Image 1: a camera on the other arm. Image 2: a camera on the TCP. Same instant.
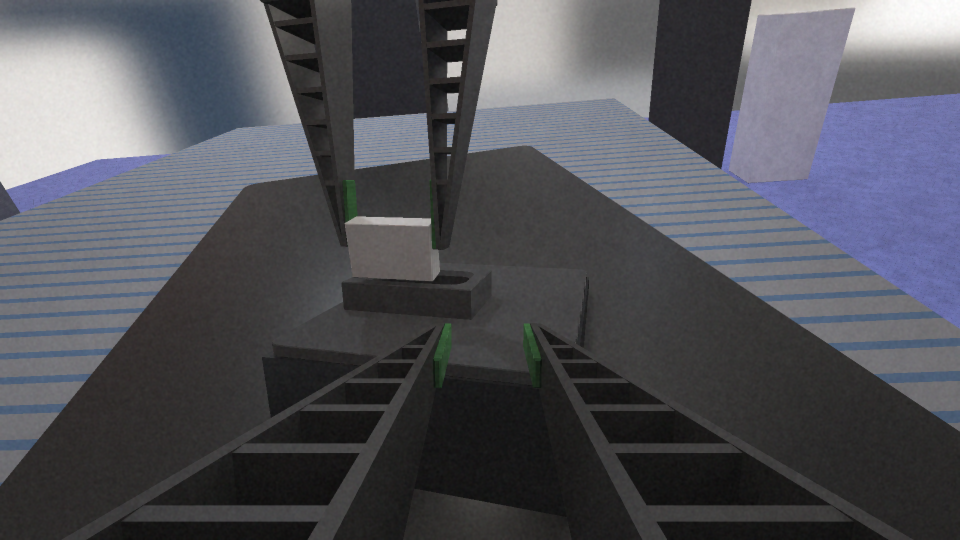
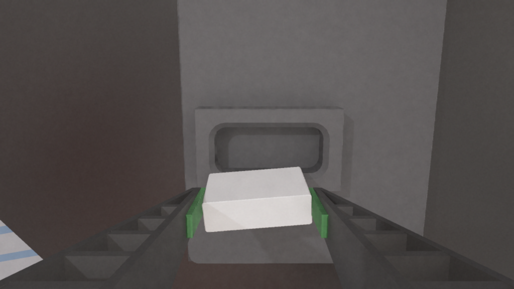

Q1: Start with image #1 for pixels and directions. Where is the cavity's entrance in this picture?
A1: [419, 275]
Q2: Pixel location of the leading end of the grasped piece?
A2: [396, 274]
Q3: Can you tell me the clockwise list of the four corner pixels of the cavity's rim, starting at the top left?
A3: [365, 278], [385, 268], [471, 272], [458, 283]
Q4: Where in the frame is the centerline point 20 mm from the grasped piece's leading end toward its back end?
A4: [391, 227]
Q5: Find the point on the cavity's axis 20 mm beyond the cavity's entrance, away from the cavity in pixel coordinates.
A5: [417, 229]
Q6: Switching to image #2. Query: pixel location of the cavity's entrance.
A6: [269, 151]
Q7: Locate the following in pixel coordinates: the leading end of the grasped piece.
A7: [255, 182]
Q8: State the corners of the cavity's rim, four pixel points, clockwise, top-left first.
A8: [213, 128], [324, 127], [323, 174], [214, 174]
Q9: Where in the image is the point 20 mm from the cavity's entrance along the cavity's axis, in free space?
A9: [271, 164]
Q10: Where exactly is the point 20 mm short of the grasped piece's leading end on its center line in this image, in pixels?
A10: [257, 209]
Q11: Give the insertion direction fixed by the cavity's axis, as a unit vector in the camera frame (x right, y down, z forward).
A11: [-0.01, -0.19, 0.98]
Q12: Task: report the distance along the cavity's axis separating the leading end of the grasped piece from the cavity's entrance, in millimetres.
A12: 3.2 mm
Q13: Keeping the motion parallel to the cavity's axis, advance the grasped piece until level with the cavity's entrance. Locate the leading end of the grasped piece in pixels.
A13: [255, 180]
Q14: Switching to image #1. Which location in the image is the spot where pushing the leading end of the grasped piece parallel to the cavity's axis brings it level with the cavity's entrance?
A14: [397, 281]
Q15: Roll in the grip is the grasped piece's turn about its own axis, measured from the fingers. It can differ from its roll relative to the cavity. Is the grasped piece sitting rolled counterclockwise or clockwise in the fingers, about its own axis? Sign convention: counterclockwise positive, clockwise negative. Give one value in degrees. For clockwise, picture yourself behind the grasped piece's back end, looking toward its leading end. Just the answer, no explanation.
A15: 4
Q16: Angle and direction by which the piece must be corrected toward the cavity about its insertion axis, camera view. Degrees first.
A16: 4° clockwise
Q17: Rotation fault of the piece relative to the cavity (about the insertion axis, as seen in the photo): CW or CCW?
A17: CCW
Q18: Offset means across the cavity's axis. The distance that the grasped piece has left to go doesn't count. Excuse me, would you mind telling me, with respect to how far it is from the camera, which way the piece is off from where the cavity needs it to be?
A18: Too near the camera
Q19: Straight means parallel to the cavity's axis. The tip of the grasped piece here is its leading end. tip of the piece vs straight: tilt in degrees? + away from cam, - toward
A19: +8°
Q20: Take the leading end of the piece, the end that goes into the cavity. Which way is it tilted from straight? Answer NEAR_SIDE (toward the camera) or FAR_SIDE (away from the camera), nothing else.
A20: FAR_SIDE
